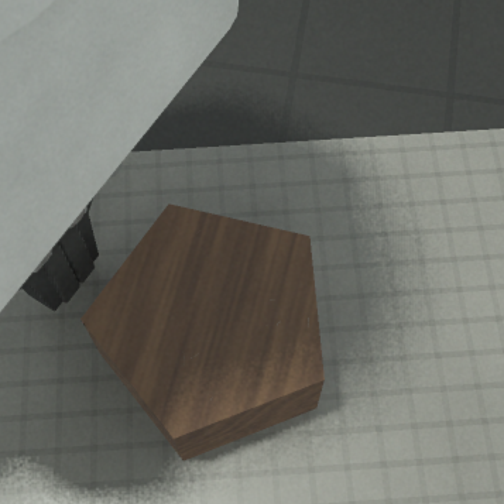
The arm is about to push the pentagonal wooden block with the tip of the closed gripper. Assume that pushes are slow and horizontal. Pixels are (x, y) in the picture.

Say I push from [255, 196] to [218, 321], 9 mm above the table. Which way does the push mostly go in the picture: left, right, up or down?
down

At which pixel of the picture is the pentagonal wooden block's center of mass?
[214, 329]

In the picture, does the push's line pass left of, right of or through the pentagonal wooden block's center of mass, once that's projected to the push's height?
Through it

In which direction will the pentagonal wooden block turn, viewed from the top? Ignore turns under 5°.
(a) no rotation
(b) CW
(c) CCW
a
